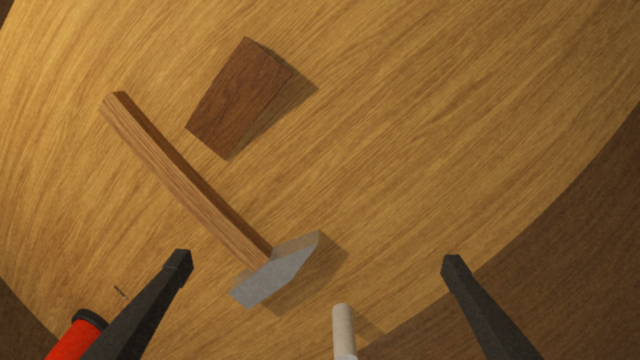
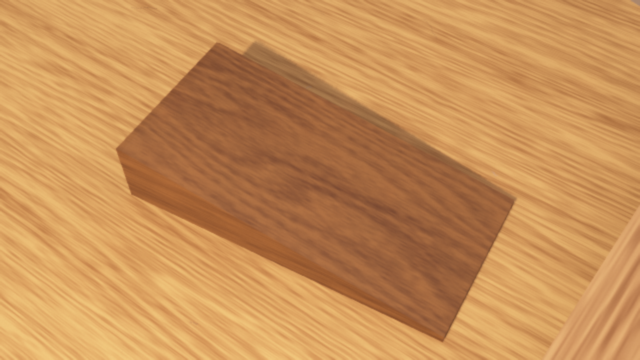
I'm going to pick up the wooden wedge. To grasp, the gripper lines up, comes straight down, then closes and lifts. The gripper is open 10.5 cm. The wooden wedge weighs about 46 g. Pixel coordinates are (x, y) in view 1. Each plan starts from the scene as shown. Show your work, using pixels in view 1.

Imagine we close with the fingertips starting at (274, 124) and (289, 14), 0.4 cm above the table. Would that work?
Way in: clear.
The fingers overlap it by 1.8 cm from their tips.
They meet a corner or a slope.
That's too steep for friction to hold.
Answer: No.

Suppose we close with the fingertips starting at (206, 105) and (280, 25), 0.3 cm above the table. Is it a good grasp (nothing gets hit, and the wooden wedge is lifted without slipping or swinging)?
Way in: a finger hits the wooden wedge at (200, 104).
Answer: No.

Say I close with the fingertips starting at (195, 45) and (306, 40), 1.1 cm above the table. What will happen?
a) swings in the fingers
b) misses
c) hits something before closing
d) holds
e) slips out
Way in: clear.
The fingers overlap it by 1.2 cm from their tips.
They meet a corner or a slope.
That's too steep for friction to hold.
Answer: e

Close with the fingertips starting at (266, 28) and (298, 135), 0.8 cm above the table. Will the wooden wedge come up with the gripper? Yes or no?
Way in: clear.
The fingers overlap it by 1.5 cm from their tips.
They meet a corner or a slope.
That's too steep for friction to hold.
Answer: No

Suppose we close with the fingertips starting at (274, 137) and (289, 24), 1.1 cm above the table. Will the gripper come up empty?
Way in: clear.
The fingers overlap it by 1.2 cm from their tips.
They meet a corner or a slope.
That's too steep for friction to hold.
Answer: Yes
